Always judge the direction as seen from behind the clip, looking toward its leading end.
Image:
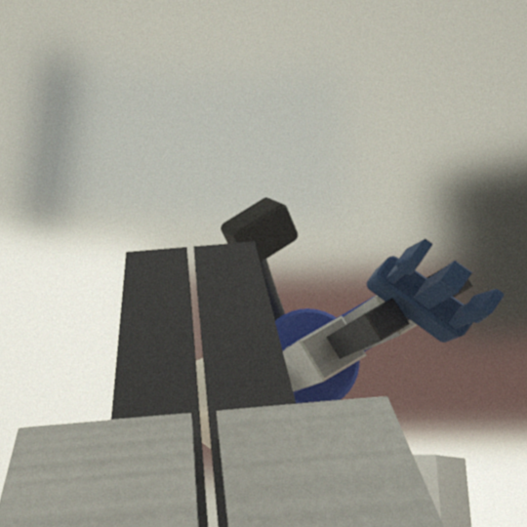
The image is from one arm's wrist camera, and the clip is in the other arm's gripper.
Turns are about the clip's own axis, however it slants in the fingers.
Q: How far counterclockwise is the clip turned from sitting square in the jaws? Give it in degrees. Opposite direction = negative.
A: -22
